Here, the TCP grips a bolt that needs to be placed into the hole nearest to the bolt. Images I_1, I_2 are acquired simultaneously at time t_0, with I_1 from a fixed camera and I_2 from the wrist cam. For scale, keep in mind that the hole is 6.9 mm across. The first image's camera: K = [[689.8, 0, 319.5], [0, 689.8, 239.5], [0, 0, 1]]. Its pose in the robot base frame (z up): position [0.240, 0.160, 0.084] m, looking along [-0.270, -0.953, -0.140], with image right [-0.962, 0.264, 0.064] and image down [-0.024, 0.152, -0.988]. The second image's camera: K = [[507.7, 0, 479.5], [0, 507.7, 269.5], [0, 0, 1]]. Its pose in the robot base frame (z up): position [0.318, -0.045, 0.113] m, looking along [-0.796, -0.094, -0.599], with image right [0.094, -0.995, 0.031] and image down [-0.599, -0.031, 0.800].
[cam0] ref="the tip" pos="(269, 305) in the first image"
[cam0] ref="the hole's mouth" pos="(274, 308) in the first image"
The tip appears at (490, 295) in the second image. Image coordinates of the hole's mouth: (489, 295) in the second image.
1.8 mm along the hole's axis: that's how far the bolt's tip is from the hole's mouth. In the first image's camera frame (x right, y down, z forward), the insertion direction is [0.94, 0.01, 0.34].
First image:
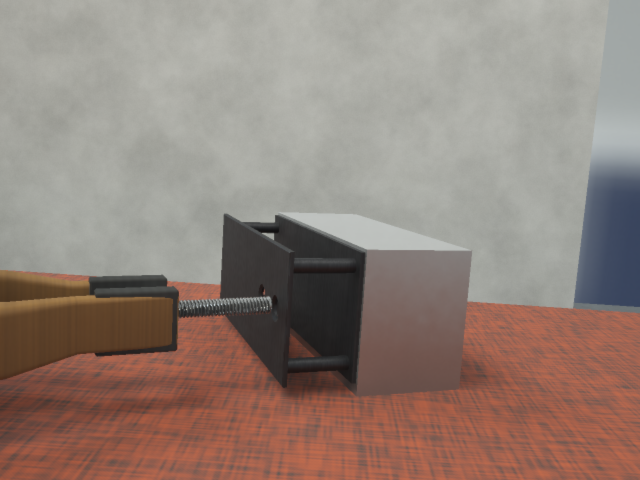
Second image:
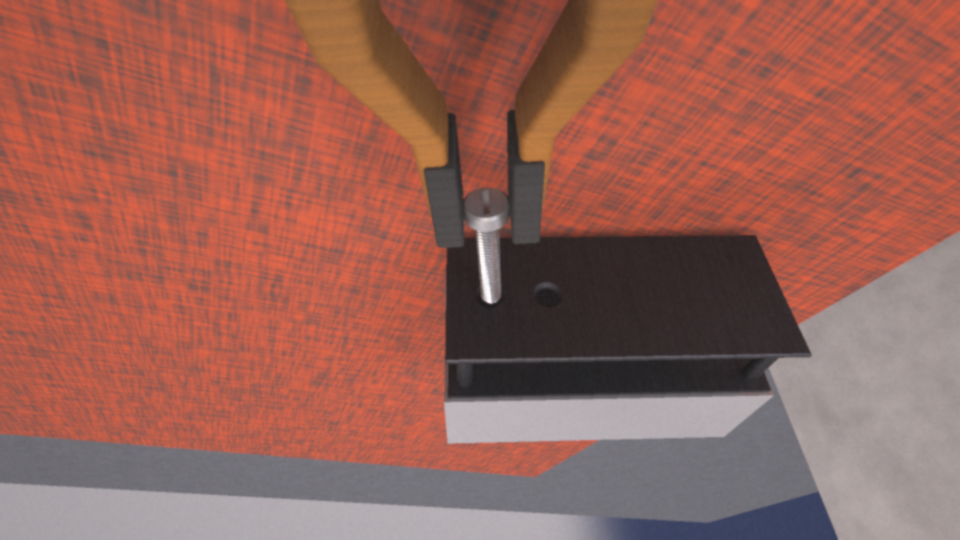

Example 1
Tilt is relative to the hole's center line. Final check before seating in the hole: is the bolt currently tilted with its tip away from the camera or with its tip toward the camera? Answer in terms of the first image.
It is tilted with its tip 3.7° away from the camera.
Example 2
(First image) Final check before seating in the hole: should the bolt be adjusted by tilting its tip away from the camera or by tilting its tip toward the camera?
It should be adjusted by tilting its tip 3.7° toward the camera.
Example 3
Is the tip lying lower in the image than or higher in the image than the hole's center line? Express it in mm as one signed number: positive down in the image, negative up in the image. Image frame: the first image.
-1.2
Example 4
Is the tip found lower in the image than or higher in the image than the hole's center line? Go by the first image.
Higher
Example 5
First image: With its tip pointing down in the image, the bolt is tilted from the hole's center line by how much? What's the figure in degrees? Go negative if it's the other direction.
-1.4
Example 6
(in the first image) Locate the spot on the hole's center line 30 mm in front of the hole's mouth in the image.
(185, 310)
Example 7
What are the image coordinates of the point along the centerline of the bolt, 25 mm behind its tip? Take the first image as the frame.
(196, 308)
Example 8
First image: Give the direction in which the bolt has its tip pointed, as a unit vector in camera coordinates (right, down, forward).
[0.92, -0.01, 0.40]
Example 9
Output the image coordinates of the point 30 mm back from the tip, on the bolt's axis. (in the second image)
(487, 227)
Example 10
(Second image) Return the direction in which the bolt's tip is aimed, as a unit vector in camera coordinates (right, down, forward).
[0.05, 0.60, 0.80]
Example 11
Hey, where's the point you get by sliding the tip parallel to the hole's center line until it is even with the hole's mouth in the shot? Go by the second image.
(490, 298)
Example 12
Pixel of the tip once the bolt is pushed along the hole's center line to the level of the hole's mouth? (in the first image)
(274, 304)
